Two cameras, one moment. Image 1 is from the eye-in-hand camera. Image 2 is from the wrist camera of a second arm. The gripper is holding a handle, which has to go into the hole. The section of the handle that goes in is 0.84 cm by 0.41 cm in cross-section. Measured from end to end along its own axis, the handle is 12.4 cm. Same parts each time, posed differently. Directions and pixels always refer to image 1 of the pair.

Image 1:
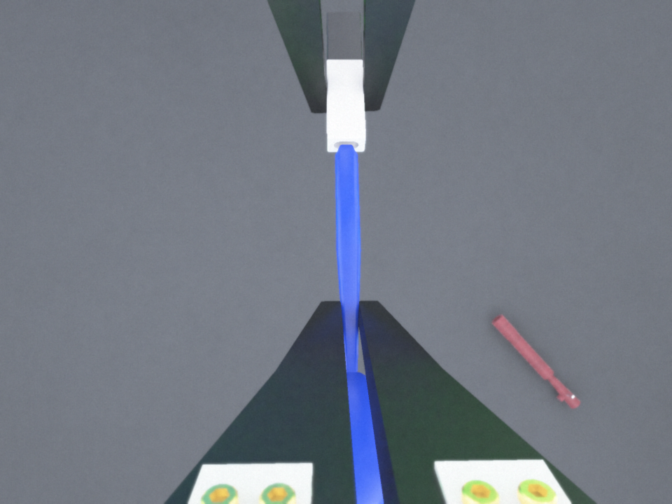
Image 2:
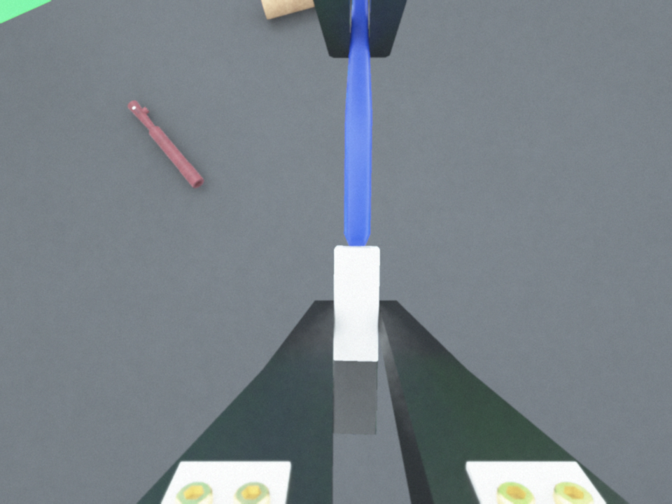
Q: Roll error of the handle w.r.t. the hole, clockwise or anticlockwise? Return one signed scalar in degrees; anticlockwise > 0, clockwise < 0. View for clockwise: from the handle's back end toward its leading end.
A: 0

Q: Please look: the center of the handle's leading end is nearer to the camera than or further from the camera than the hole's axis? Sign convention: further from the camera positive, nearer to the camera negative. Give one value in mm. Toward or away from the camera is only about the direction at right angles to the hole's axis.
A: 0.0

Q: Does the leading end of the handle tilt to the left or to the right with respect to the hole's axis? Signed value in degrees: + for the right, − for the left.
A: 0

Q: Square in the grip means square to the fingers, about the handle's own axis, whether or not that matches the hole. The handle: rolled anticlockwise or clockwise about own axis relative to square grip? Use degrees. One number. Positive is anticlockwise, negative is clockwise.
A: 0

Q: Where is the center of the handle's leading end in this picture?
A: (346, 146)

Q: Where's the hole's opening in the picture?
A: (346, 145)

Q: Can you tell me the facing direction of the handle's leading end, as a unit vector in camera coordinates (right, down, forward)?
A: [-0.01, -0.94, 0.34]

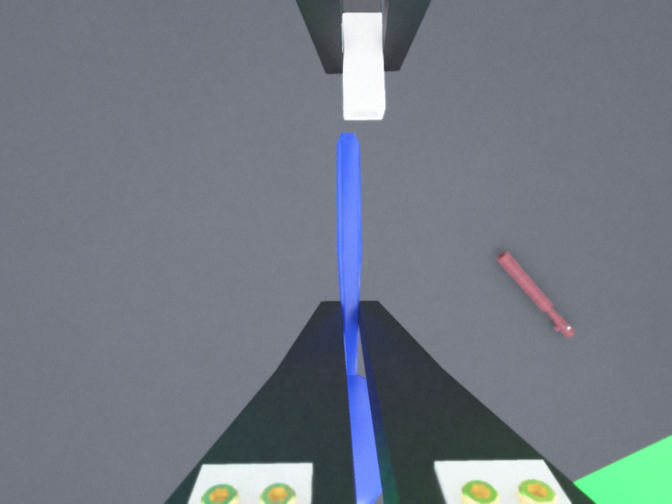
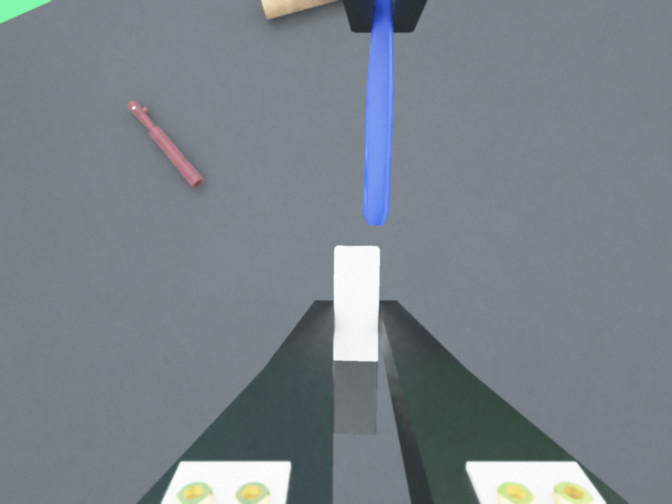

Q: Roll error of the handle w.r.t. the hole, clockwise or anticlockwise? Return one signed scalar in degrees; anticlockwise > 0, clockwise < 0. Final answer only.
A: -12

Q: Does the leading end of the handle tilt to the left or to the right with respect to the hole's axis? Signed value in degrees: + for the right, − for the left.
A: 1

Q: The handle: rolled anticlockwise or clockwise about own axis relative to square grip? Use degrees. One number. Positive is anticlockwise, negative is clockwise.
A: -12

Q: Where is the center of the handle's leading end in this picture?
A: (348, 134)

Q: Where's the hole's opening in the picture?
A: (364, 114)

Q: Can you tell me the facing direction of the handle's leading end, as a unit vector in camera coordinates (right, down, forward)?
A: [-0.01, -0.98, 0.18]

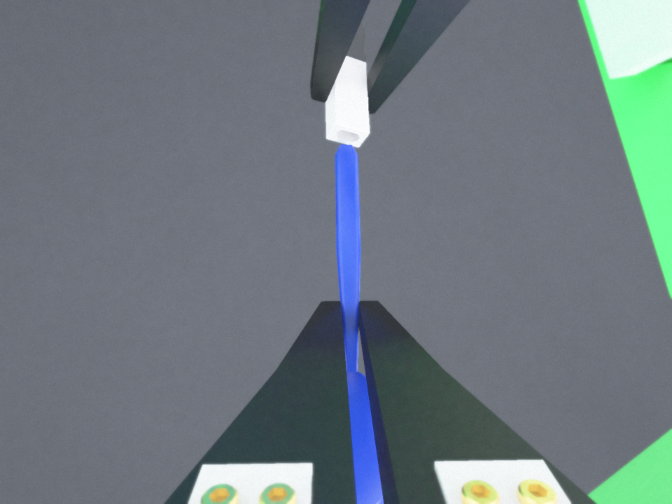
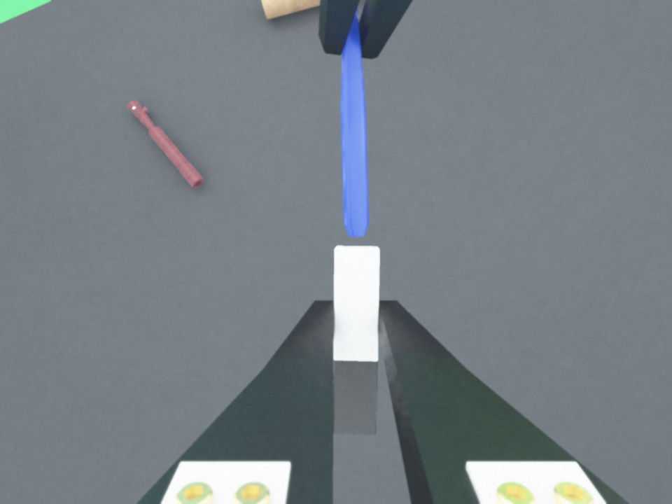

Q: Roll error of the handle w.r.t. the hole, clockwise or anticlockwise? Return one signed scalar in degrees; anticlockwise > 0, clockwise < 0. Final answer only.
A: 23

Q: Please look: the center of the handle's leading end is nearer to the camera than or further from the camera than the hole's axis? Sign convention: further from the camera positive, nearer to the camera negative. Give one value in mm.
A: 1.6

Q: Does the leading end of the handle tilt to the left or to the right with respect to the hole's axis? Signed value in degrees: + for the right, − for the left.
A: 0

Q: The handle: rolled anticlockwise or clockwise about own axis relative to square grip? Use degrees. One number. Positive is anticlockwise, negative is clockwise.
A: 0

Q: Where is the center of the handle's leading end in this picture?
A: (346, 146)

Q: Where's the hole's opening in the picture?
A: (347, 136)

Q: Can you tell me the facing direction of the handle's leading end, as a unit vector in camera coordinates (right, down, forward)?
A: [-0.01, -0.94, 0.34]

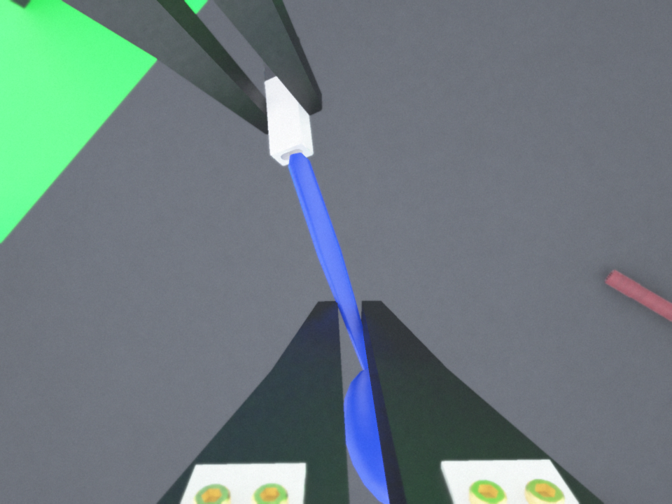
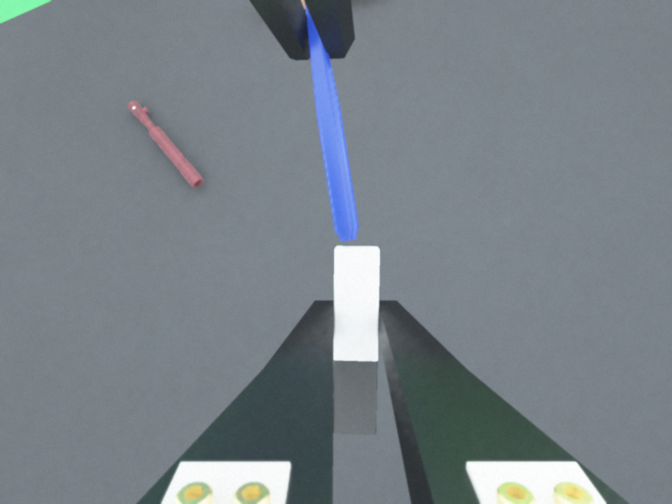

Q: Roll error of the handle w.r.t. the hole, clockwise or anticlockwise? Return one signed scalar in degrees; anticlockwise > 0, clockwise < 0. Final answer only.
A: -31

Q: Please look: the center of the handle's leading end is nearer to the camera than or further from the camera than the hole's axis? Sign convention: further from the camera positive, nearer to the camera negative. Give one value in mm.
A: -3.2

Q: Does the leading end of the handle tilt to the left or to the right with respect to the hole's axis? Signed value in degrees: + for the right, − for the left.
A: -11

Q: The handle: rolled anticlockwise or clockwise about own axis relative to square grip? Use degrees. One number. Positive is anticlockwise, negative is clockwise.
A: -6

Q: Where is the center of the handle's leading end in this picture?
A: (296, 155)

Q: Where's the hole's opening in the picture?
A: (292, 154)

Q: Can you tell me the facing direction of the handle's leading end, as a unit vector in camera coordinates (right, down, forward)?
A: [-0.31, -0.89, 0.34]

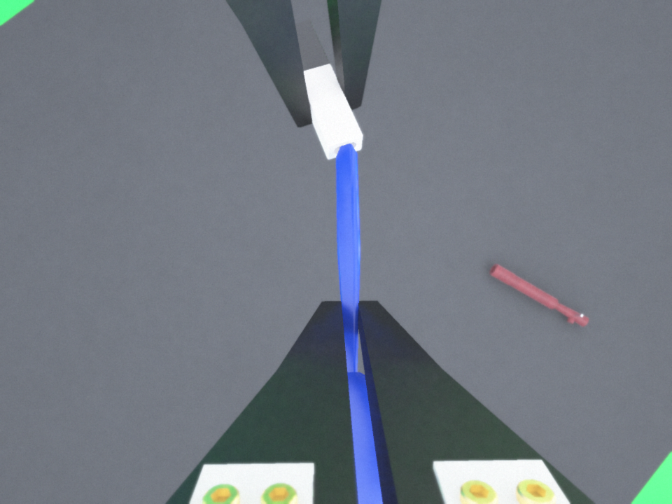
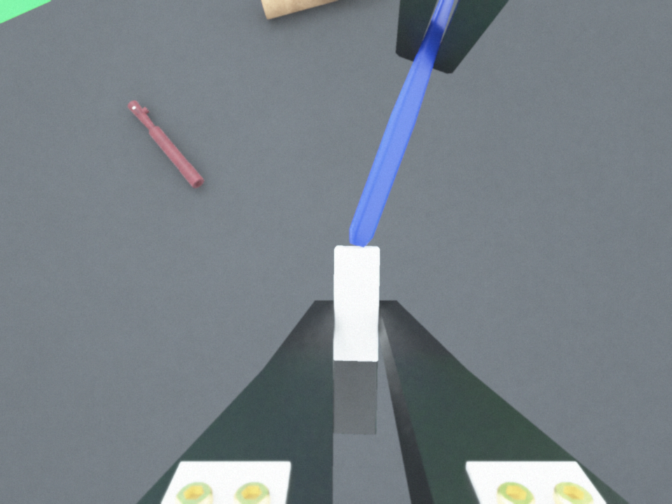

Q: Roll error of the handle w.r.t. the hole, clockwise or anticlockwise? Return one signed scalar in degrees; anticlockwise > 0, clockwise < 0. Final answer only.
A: 28

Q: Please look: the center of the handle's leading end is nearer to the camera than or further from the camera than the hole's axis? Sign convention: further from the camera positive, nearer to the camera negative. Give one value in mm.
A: -2.4

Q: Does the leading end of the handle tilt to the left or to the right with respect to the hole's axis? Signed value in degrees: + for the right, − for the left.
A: 19

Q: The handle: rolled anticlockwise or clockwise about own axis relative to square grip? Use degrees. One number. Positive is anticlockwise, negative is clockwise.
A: 28

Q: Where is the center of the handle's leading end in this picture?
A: (346, 146)

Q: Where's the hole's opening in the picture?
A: (345, 148)

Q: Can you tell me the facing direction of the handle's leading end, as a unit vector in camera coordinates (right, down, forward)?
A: [-0.01, -0.94, 0.34]

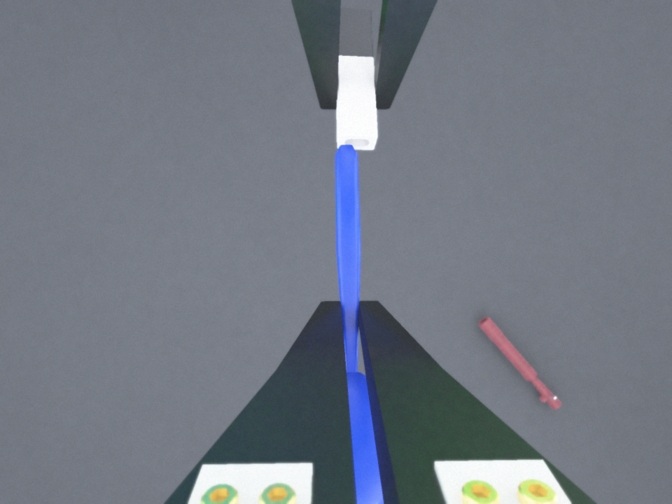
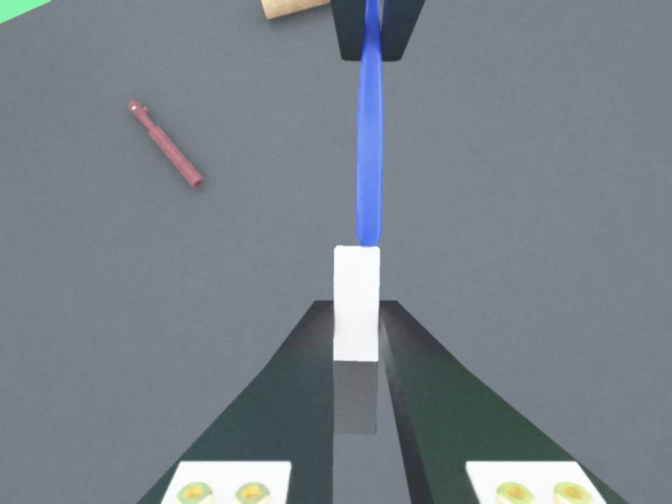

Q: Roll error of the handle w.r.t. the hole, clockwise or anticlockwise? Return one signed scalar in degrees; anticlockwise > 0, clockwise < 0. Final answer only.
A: 4

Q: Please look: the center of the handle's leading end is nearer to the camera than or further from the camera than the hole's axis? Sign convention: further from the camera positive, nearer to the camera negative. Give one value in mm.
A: 1.9

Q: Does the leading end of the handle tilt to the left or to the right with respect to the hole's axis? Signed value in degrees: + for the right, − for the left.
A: 0

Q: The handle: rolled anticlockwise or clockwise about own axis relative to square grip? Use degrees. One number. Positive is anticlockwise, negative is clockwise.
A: 0

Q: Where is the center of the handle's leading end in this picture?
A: (346, 146)

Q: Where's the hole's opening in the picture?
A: (357, 142)

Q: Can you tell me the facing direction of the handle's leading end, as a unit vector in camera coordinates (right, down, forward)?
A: [-0.01, -0.94, 0.34]
